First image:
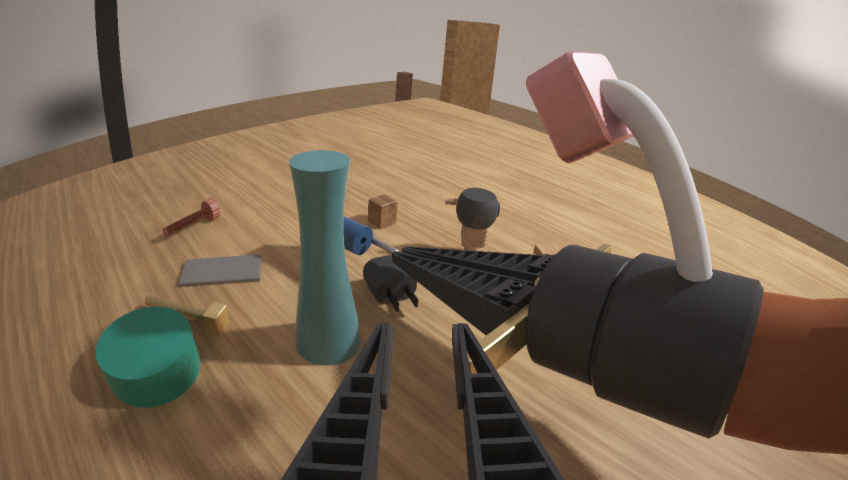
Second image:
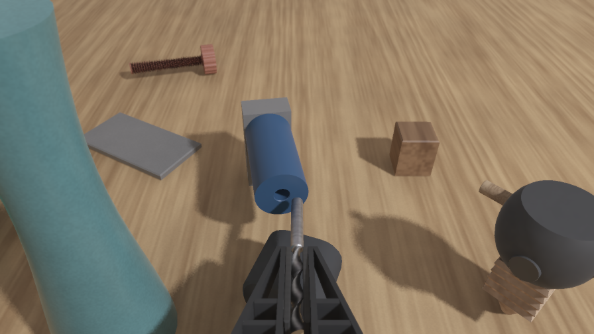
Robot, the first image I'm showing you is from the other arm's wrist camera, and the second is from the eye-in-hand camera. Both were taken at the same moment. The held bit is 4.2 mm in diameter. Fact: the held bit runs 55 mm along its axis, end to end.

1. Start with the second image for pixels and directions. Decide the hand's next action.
Tilt the held bit's tail end 9 degrees right and 7 degrees away from the camera, pivoting on its leading end. Move the held bit 4.9 mm left and 0.8 mm toward the camera. Then push it straight in.
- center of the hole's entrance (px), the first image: (363,241)
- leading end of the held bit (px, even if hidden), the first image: (372,240)
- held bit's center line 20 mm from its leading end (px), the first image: (392,250)
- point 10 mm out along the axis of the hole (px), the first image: (374,246)
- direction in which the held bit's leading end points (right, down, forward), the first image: [-0.71, -0.33, 0.63]
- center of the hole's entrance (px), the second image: (281,195)
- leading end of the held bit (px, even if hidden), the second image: (297,201)
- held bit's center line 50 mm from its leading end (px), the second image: (297,317)
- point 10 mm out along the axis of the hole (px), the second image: (286,214)
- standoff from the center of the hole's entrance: 4.0 mm
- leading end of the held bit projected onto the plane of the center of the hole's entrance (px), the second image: (295,193)
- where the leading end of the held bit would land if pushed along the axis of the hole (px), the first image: (368,238)
